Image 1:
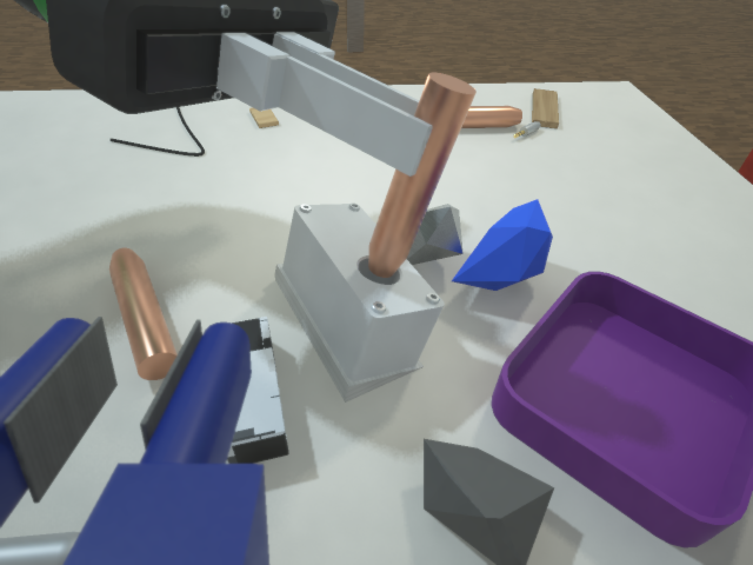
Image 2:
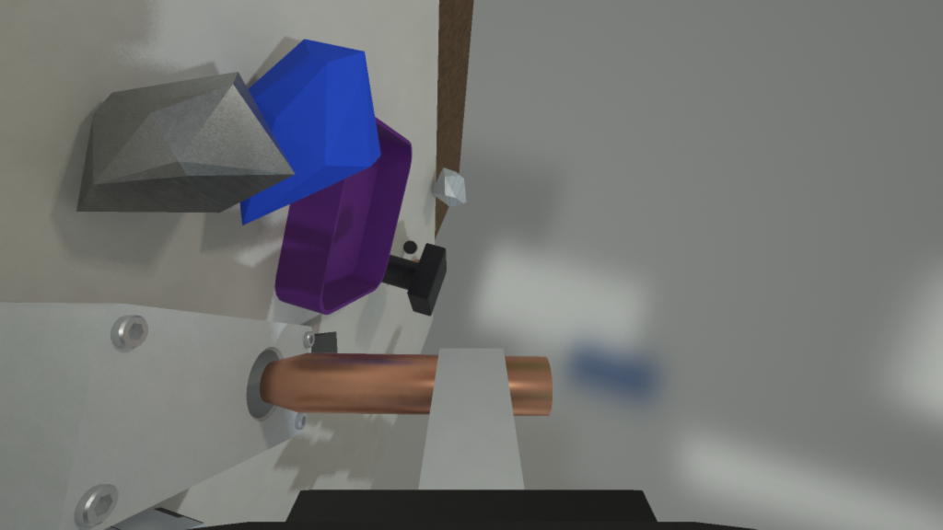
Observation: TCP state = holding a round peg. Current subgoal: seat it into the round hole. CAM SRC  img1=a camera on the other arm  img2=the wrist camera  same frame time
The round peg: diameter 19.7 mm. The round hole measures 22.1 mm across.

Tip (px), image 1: (381, 269)
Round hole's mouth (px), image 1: (379, 269)
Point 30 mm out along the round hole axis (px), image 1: (397, 218)
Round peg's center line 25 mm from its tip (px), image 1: (396, 228)
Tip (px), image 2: (269, 381)
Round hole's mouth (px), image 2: (267, 383)
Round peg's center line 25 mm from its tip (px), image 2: (344, 382)
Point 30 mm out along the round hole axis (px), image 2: (355, 384)
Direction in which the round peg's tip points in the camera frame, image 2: [-1.00, -0.02, -0.02]
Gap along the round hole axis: 0.5 mm
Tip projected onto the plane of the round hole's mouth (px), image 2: (268, 381)
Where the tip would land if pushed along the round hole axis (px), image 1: (380, 269)
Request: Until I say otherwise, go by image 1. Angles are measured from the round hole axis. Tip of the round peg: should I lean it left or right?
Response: Right.
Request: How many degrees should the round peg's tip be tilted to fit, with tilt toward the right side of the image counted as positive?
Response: 2°
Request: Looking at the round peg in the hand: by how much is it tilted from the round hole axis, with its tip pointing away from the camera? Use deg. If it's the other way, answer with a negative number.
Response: 2
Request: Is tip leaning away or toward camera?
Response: away
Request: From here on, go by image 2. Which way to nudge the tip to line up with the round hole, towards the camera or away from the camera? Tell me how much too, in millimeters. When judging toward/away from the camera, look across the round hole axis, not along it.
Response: 0.3 mm towards
